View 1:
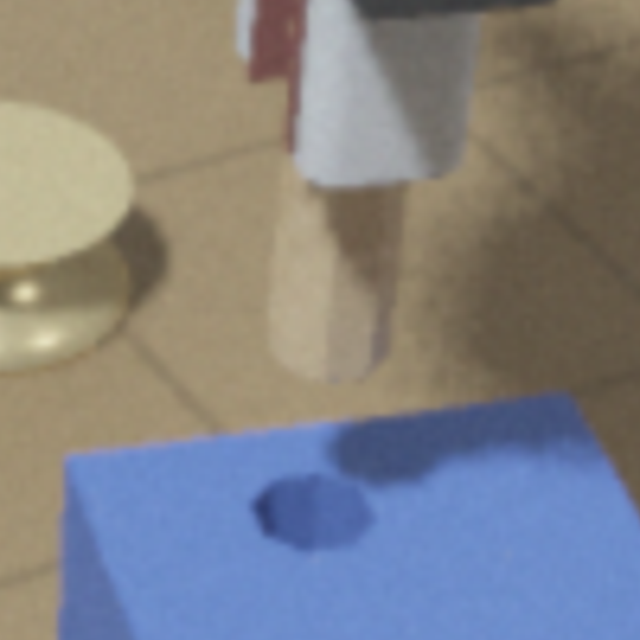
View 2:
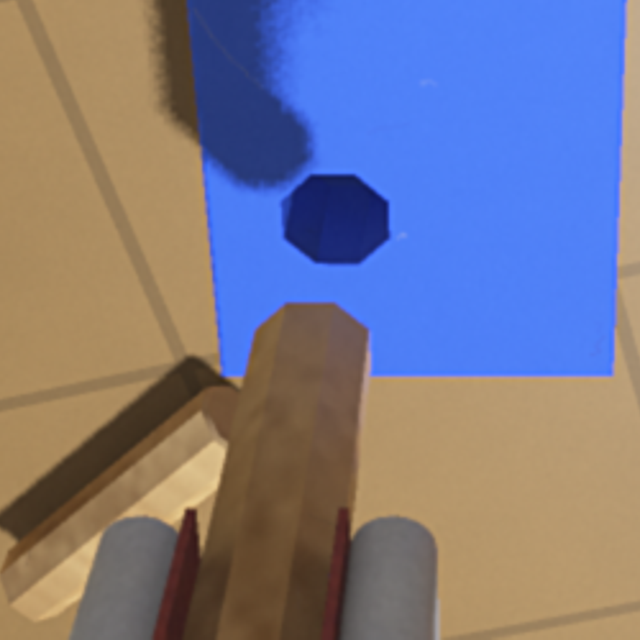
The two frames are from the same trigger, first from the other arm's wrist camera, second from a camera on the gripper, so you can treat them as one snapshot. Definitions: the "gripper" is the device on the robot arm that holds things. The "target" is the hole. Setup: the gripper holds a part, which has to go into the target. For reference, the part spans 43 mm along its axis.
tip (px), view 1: [328, 351]
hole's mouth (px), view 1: [313, 512]
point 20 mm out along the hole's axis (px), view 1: [328, 343]
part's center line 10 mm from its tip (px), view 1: [336, 262]
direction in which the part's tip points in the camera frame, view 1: [-0.12, 0.77, 0.63]
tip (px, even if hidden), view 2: [314, 344]
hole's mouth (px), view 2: [335, 220]
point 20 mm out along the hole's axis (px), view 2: [312, 350]
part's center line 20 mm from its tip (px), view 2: [284, 512]
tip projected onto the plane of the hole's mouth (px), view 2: [336, 219]
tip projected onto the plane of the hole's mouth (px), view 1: [313, 513]
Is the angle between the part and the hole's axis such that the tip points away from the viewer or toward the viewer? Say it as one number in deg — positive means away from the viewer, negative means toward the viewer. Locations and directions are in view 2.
0
